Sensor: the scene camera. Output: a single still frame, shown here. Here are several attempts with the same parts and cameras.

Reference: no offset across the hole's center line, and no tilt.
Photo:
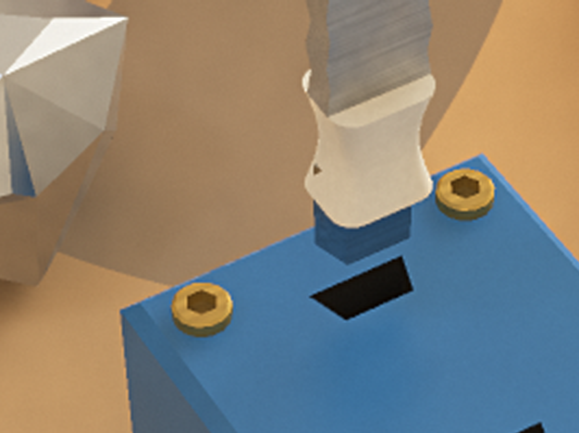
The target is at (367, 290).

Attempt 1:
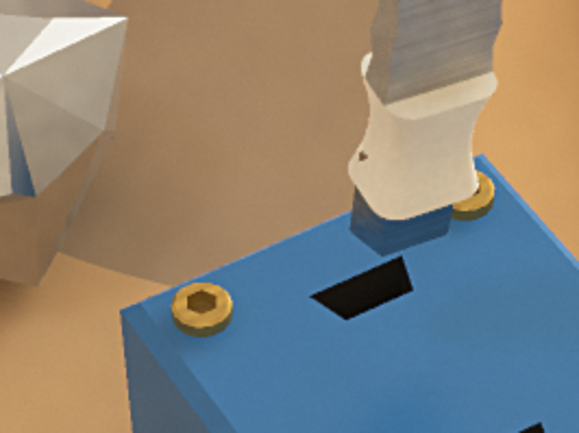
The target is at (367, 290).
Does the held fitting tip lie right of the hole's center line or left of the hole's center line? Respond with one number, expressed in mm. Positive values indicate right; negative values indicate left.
3
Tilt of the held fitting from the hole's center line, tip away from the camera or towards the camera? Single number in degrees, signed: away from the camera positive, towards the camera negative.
1
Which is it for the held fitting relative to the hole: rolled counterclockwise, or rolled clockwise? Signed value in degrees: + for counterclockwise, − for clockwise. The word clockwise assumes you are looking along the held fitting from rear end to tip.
-3
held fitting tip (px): (404, 232)

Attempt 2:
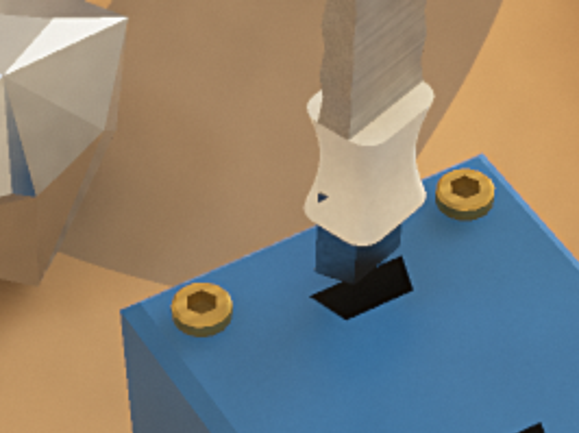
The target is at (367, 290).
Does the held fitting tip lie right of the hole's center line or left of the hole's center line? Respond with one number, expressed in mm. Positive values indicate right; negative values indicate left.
-1
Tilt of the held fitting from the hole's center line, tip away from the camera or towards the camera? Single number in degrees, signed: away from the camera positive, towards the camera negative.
-2
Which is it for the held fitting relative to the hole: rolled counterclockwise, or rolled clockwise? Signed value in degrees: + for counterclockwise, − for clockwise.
20
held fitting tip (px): (361, 257)

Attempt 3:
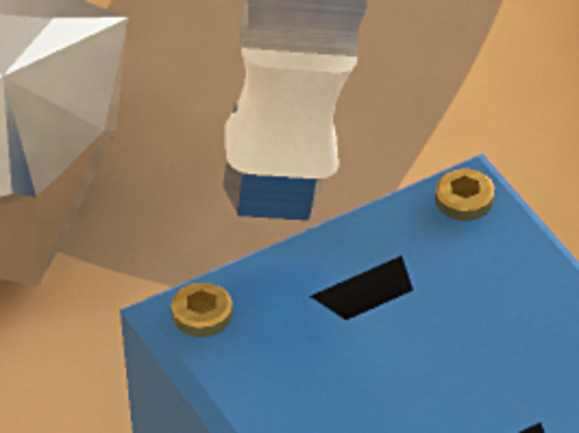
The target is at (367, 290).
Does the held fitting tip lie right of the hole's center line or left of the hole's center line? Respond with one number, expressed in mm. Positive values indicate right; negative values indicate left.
-8
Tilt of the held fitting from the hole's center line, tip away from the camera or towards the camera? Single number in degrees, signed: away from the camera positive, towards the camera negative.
-5
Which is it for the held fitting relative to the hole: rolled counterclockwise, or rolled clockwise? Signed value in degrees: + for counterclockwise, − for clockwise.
-28
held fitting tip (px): (272, 205)

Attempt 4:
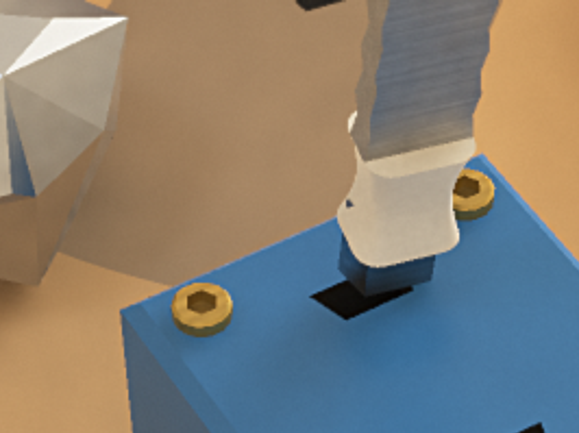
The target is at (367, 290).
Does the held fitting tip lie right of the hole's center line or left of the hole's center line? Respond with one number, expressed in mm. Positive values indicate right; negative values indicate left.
2
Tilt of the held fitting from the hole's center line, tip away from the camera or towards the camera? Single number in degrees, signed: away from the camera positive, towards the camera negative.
4
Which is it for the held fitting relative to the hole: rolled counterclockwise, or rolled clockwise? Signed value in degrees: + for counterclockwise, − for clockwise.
-10
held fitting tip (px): (390, 275)

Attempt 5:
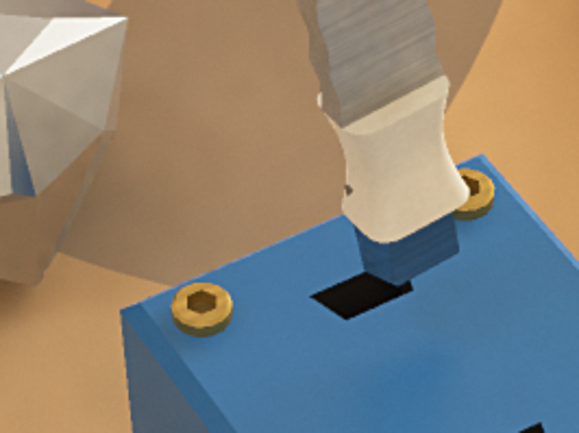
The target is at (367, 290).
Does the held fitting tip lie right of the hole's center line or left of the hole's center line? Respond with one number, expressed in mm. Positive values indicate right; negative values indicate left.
4
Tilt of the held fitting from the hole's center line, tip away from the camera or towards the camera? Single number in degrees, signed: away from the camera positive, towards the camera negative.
-5
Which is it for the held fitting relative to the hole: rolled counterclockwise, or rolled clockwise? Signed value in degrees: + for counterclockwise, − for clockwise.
1
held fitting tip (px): (417, 260)

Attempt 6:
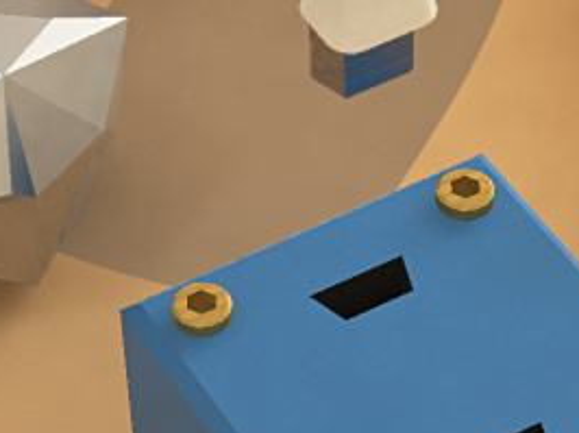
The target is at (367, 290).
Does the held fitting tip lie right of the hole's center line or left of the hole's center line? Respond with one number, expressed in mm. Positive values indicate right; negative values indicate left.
0
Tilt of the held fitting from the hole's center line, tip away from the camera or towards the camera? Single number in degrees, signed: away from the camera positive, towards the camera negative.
0
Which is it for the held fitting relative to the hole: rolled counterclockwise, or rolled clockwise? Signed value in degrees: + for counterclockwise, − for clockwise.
0
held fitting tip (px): (367, 73)

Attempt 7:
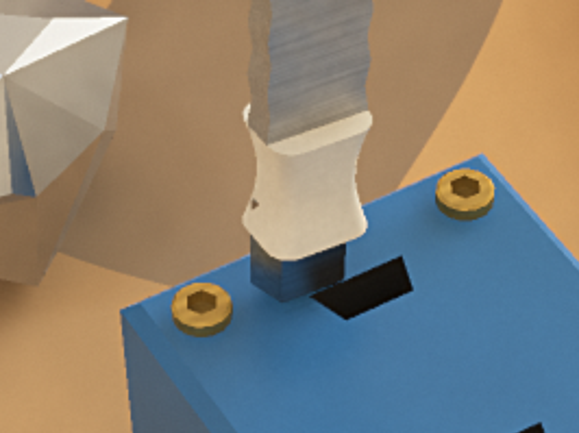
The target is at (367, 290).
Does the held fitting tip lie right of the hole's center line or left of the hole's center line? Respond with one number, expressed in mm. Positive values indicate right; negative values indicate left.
-6
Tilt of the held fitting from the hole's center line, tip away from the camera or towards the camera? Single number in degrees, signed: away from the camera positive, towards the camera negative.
-6
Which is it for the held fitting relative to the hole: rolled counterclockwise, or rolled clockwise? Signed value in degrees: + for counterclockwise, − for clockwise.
0
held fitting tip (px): (302, 281)
